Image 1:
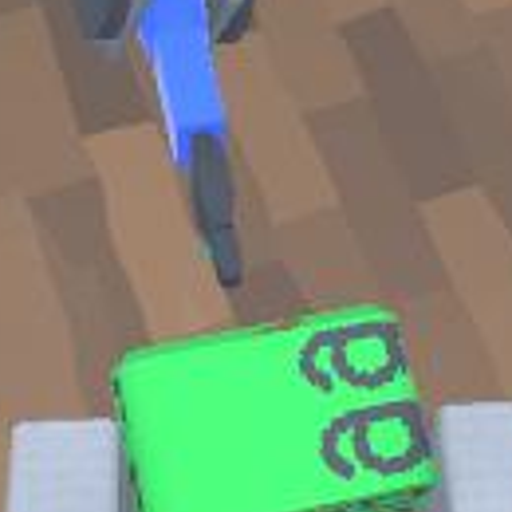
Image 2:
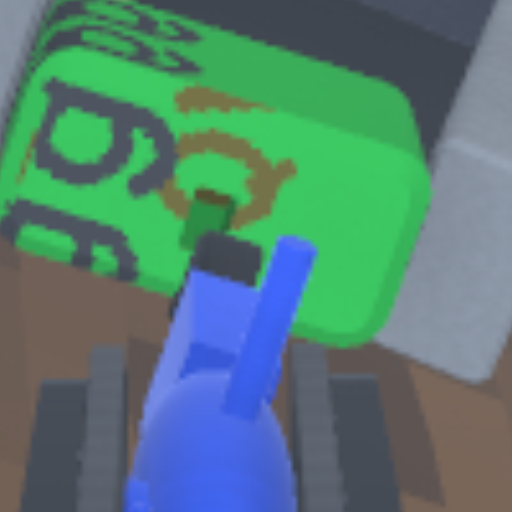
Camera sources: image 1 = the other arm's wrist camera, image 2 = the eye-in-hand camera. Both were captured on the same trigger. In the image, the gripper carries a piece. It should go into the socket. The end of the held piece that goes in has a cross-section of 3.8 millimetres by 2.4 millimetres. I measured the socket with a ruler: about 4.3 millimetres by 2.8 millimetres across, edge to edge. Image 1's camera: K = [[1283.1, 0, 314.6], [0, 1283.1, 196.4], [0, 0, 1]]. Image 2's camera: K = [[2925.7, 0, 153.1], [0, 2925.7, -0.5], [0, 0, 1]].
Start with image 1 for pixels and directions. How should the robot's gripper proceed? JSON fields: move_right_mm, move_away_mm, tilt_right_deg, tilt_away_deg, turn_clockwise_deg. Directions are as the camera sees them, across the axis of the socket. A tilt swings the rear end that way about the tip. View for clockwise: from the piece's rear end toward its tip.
{"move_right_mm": 0.0, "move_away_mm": -0.2, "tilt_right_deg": 0, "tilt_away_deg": 0, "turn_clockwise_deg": 0}
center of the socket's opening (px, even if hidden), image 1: (248, 350)
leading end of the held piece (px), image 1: (232, 282)
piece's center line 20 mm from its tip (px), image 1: (191, 105)
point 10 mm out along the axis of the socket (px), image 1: (226, 254)
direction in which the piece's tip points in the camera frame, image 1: [0.24, 0.89, -0.40]
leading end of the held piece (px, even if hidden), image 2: (207, 262)
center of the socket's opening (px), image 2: (208, 222)
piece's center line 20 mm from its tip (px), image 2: (209, 384)
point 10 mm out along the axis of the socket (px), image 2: (209, 275)
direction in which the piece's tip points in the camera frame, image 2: [0.01, -0.24, 0.97]
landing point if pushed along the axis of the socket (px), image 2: (207, 225)
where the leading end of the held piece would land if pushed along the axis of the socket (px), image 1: (248, 350)
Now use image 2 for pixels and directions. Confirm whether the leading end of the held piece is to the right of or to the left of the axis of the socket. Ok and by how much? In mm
0 mm
